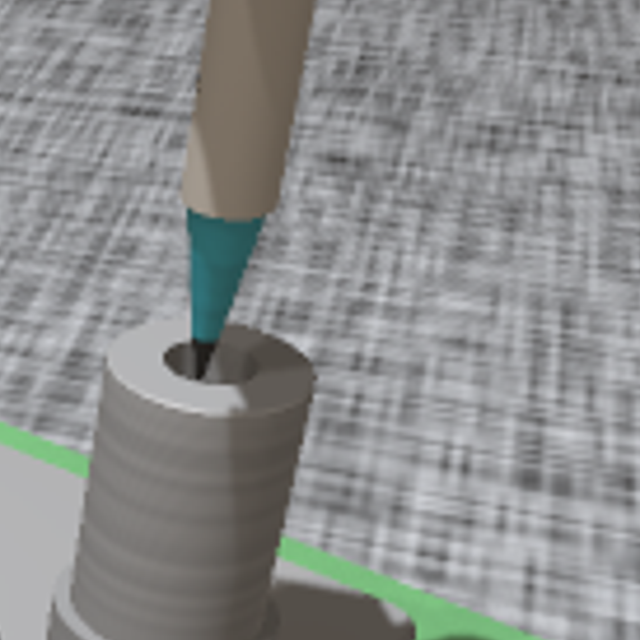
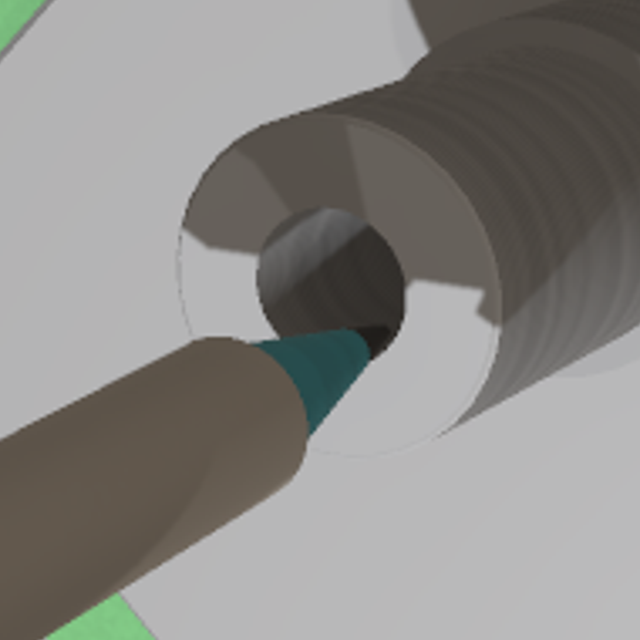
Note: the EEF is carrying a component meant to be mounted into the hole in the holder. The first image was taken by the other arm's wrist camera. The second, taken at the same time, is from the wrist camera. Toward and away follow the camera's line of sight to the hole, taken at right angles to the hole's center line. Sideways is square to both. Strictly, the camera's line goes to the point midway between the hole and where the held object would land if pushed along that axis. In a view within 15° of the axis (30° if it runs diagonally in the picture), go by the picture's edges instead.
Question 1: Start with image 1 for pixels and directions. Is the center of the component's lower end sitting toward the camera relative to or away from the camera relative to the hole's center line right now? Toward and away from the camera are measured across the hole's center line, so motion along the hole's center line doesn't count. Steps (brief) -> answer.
Image 1: leading end at (198, 377), hole at (210, 362)
Image 2: leading end at (383, 331), hole at (330, 287)
Let g be the gap along the axis, d the offset away from image 1's camera, and s the offset to the right in image 1
s ≈ -1.0 mm
In image 1 it looks -1.8 mm out along the axis: 0.89 g + 0.46 d = -1.8
In image 2 it looks 3.9 mm across the axis (down is positive): -0.74 d - 0.68 s = 3.9
Solving: g = 0.2 mm, d = -4.4 mm
Answer: Toward

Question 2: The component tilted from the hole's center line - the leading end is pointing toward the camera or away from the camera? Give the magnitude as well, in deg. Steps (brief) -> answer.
If it were straight, the component would be seen about 62° from end-on
It's seen about 60° from end-on
Its rear end leans 62 - 60 = 2° toward the camera, so its leading end points away from the camera
Answer: Away, 2°
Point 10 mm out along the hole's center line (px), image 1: (226, 282)
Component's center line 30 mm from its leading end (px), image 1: (241, 122)
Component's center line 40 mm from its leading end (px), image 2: (71, 508)
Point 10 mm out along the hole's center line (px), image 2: (256, 319)
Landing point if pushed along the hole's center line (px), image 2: (384, 331)
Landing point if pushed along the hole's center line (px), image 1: (198, 379)
